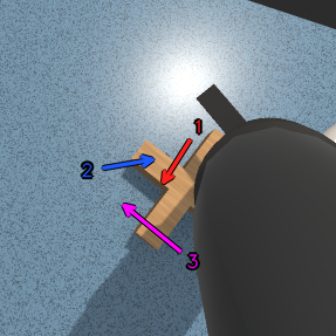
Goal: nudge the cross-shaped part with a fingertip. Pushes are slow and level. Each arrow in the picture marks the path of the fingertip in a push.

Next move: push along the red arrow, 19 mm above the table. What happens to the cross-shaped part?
It slides, and turns counterclockwise by about 20° (seen from above).

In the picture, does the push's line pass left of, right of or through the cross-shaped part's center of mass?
Left of it

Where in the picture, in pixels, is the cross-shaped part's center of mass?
(183, 188)

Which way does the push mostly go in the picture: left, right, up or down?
down

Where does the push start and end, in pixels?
From (189, 140) to (163, 181)
